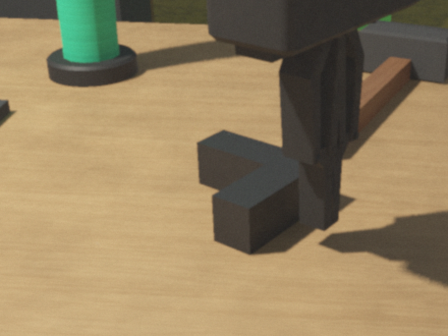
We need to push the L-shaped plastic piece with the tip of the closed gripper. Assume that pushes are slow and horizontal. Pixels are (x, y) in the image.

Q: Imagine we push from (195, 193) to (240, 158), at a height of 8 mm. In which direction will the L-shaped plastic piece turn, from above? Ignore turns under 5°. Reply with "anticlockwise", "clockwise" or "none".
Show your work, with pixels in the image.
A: In the image, it goes mostly right.
The center of mass is at (259, 185). Projected to the push's height, it's at (259, 195).
The push's line passes above the center of mass.
Pushing right, above the center of mass, turns it clockwise.
Answer: clockwise
